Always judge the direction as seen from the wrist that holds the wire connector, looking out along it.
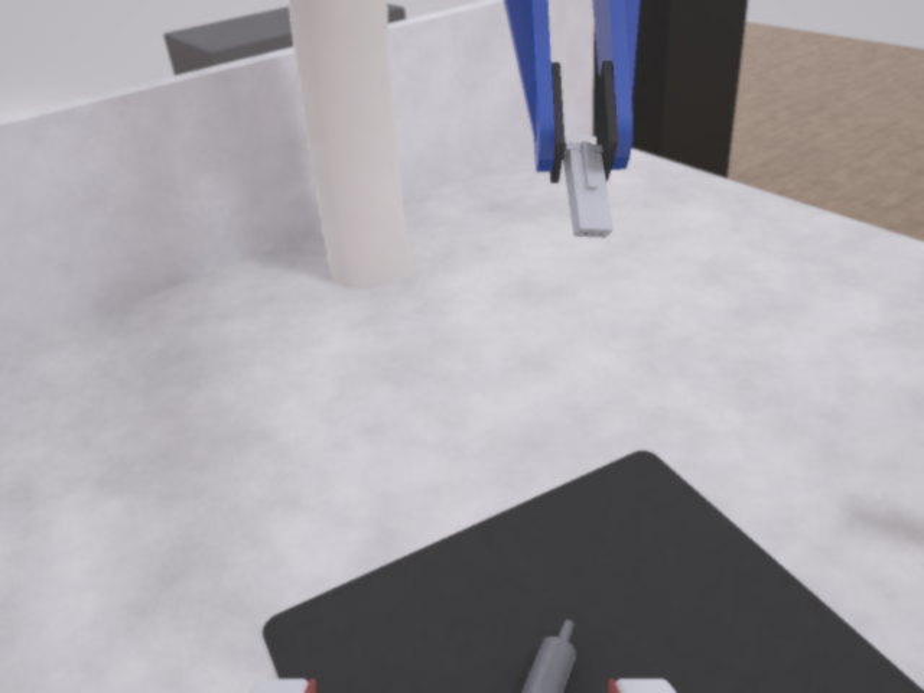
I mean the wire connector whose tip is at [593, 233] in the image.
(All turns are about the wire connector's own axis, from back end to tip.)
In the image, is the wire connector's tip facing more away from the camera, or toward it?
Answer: Toward
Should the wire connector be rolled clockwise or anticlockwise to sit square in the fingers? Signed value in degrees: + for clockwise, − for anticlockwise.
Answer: 18
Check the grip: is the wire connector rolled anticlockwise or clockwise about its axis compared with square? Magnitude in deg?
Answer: 18° anticlockwise
